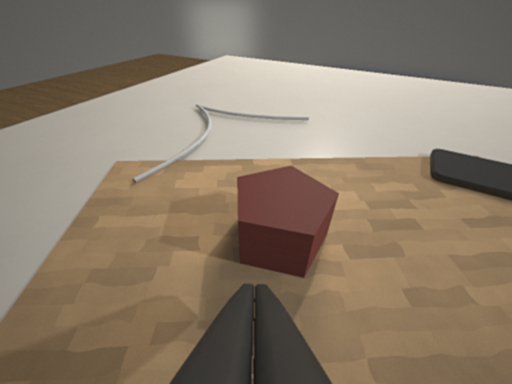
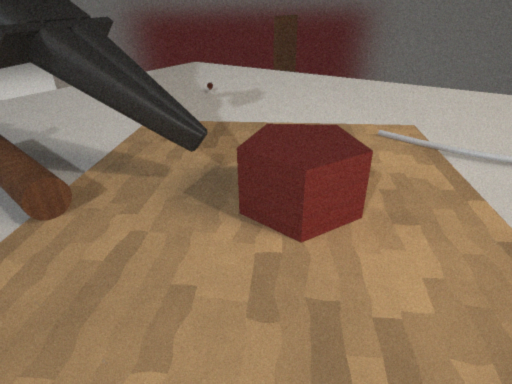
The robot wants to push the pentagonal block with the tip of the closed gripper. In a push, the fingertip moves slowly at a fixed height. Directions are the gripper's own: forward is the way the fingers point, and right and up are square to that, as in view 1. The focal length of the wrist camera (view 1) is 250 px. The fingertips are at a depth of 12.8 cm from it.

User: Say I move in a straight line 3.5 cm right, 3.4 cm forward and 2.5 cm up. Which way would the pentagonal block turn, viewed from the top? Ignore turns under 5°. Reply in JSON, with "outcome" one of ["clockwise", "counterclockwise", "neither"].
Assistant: {"outcome": "counterclockwise"}
